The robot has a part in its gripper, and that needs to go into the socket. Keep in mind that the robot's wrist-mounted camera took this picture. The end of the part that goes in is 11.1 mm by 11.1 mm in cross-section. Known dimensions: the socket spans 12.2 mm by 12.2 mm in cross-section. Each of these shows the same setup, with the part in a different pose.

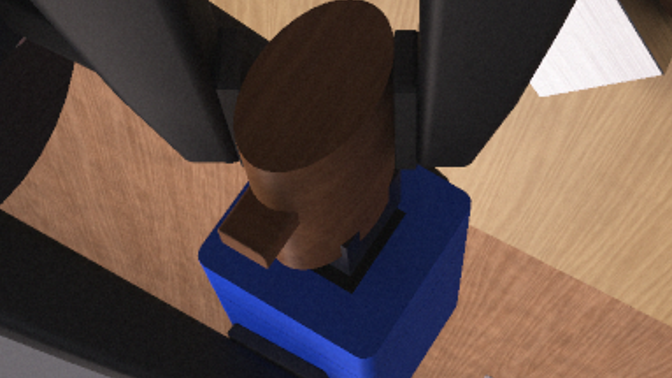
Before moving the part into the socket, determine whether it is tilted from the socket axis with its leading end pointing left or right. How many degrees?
0°
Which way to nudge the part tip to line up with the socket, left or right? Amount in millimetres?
left, 0.2 mm
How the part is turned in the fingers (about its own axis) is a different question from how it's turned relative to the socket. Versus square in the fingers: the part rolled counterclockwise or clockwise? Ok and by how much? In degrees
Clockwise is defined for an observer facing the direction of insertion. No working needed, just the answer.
clockwise, 31°
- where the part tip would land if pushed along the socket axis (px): (337, 226)

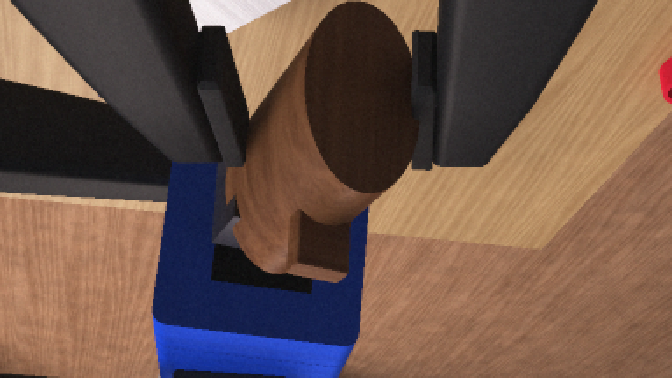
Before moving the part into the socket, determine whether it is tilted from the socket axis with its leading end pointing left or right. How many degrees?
left, 16°
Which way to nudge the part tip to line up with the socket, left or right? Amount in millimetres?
right, 2.0 mm
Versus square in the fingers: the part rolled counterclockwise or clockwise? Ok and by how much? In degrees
clockwise, 1°
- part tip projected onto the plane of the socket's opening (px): (250, 236)

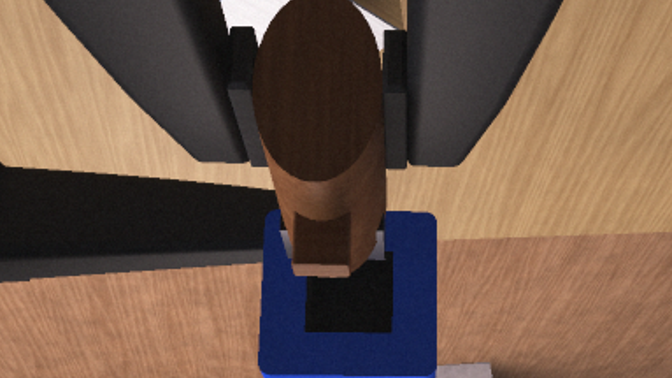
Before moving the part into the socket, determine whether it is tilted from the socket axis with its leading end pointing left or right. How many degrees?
0°
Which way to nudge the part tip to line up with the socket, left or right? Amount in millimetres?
0.0 mm
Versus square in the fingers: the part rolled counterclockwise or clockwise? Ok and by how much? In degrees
0°
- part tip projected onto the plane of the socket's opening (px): (349, 291)

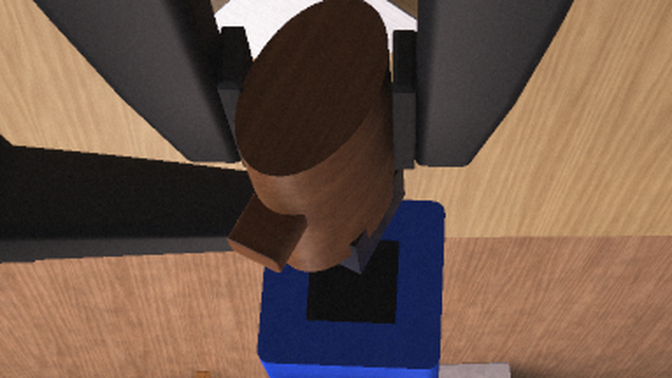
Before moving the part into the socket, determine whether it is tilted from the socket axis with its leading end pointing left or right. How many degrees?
right, 1°
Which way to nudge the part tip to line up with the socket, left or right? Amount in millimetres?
0.0 mm
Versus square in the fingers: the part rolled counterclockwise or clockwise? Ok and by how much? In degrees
clockwise, 27°
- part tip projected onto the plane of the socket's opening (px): (353, 281)

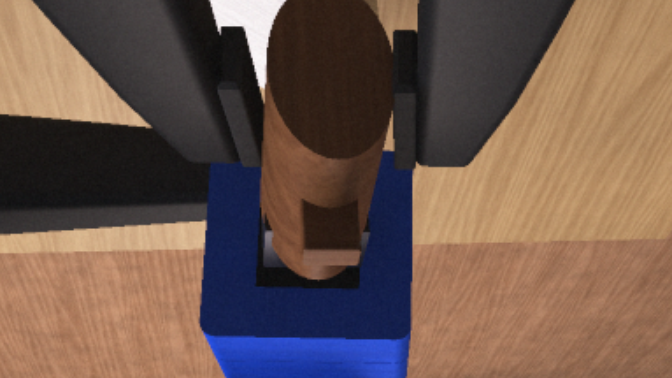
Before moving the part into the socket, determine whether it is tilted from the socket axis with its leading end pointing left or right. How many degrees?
left, 8°
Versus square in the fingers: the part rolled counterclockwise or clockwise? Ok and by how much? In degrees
counterclockwise, 5°
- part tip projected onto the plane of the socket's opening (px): (309, 243)

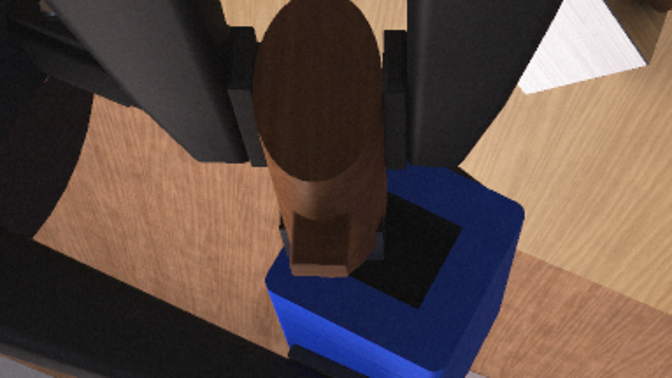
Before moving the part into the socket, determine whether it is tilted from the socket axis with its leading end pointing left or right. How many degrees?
0°
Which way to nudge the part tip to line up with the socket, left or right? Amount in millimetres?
right, 6.7 mm
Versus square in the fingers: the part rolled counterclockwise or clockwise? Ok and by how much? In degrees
clockwise, 1°
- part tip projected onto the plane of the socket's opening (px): (341, 238)

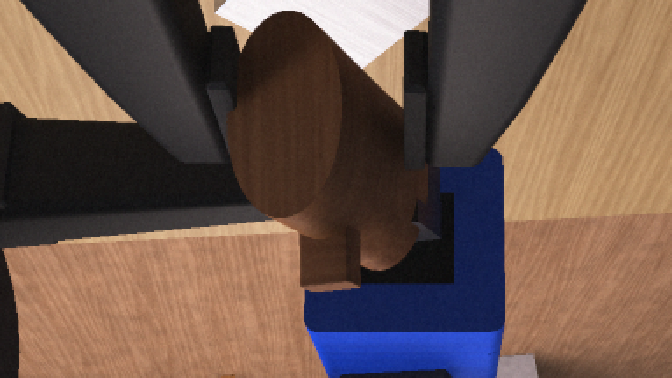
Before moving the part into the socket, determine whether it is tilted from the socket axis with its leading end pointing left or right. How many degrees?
right, 19°
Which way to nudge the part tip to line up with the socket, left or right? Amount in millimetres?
left, 0.5 mm
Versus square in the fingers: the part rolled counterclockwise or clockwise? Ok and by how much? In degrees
counterclockwise, 2°
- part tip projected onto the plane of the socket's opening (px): (407, 223)

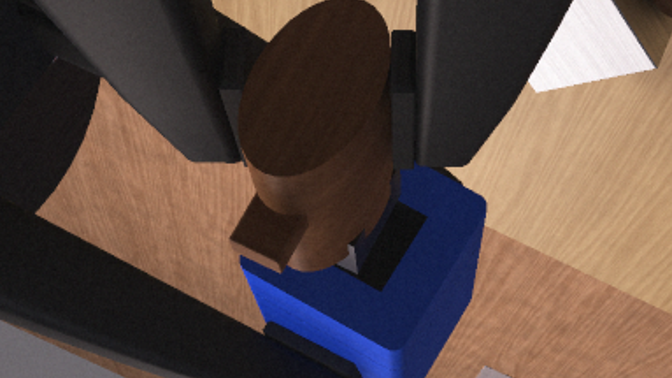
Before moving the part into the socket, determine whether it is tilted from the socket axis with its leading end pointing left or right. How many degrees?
0°
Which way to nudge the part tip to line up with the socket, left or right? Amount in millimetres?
right, 3.1 mm
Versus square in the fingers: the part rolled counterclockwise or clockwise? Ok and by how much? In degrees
clockwise, 26°
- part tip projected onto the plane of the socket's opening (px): (344, 259)
